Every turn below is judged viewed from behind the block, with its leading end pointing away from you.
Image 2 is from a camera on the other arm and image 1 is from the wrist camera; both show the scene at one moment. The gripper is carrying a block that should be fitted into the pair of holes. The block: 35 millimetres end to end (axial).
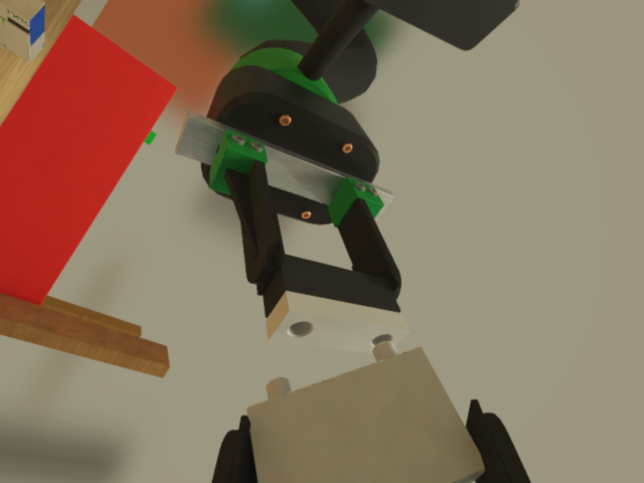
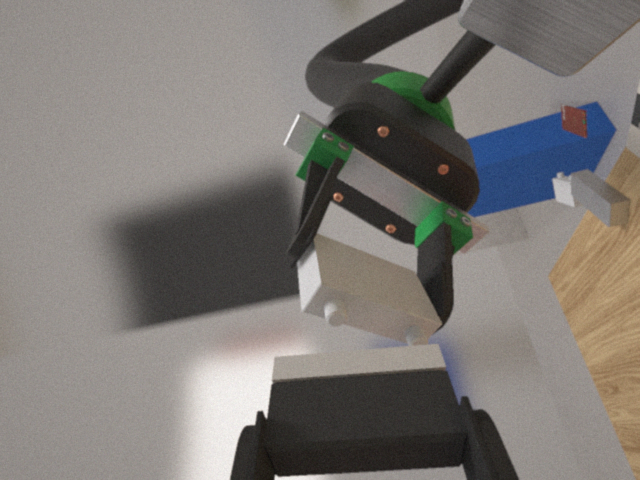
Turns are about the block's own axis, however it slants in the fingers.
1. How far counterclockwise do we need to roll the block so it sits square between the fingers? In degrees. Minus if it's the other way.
2
